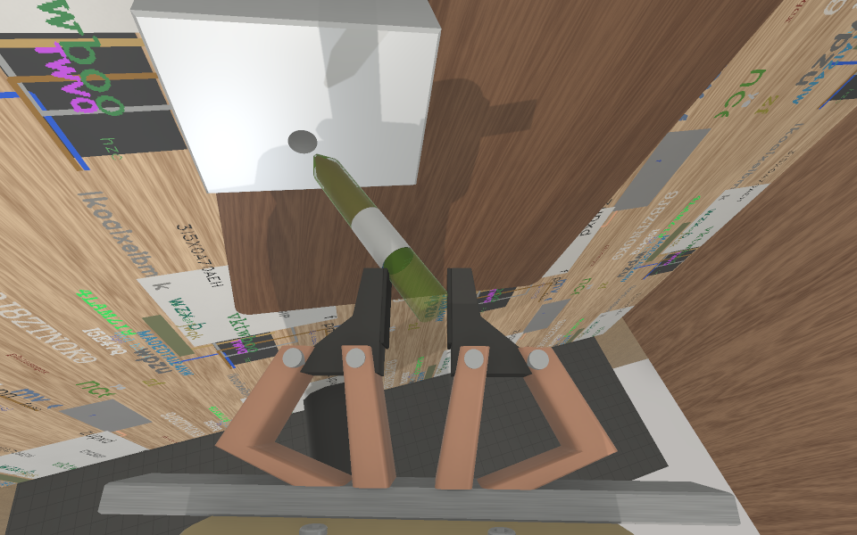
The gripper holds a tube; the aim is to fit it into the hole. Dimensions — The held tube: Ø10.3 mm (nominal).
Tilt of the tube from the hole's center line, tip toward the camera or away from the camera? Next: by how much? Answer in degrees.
6.5° away

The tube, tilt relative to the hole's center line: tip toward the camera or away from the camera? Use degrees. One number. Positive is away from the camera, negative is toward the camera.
6.5

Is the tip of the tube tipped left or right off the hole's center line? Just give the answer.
Left

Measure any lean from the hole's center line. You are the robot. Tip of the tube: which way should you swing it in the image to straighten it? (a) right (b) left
a

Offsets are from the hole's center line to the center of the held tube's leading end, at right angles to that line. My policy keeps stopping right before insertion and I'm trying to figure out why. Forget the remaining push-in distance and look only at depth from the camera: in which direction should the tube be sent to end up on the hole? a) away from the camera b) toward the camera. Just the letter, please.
a

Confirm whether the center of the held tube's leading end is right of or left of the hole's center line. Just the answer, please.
Right

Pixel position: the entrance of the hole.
(302, 142)

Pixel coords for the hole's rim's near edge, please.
(301, 130)

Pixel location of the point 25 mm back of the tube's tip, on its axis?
(348, 197)

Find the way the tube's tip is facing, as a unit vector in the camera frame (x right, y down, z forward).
[-0.55, -0.67, 0.50]

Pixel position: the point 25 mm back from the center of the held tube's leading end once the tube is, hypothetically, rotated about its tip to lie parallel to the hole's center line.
(321, 207)

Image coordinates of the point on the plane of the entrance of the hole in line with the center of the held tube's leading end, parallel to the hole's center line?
(313, 123)

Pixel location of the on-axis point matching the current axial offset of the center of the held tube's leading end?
(304, 175)

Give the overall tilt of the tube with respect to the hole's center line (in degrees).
21.2
